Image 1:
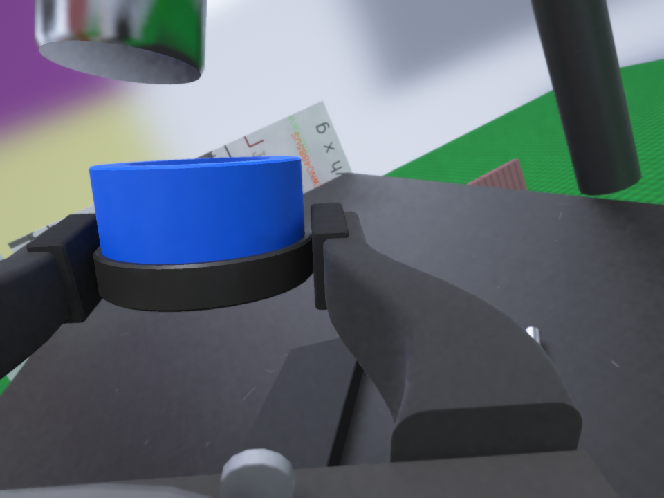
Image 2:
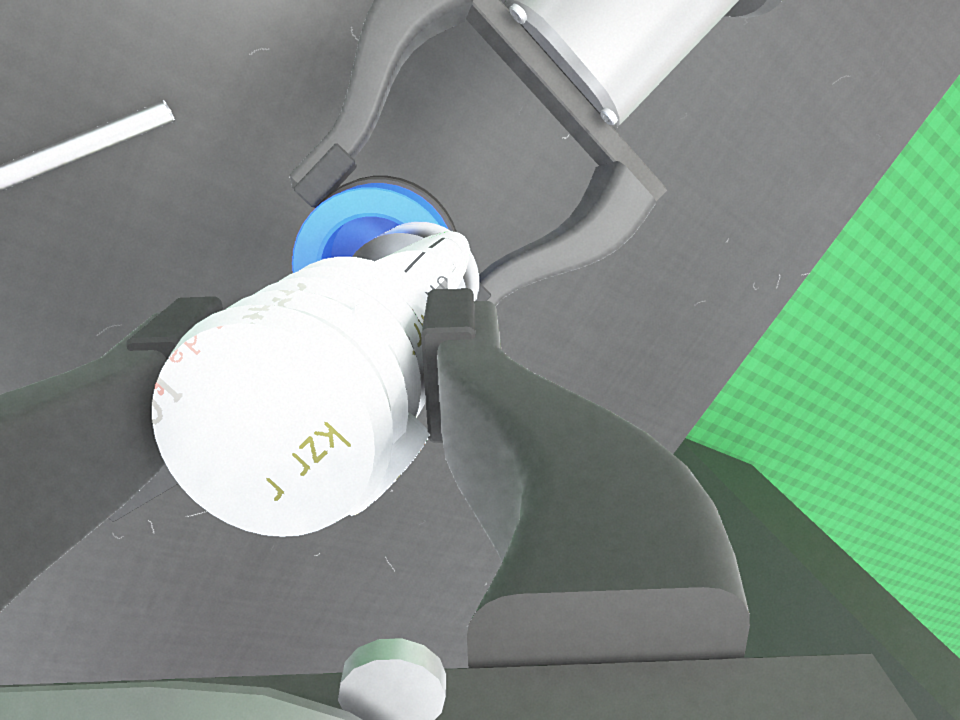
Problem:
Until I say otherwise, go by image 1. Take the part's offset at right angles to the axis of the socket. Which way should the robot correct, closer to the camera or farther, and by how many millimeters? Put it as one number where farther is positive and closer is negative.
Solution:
+7.6 mm
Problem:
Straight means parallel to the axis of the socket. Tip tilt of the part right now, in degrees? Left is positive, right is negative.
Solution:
+8°
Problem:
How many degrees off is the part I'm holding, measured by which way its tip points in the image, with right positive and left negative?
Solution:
-8°
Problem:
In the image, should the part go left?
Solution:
No
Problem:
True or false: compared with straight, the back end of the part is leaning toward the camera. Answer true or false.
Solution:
false
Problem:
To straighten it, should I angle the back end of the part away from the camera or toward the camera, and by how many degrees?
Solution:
Toward the camera, 5 degrees
